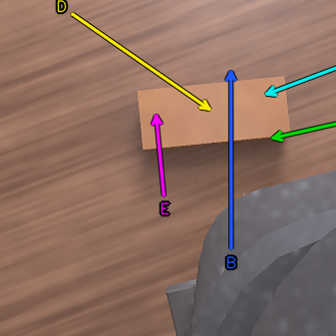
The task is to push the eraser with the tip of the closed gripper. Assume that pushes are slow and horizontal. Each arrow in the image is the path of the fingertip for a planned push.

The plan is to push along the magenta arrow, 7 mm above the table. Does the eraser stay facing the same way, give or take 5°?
No
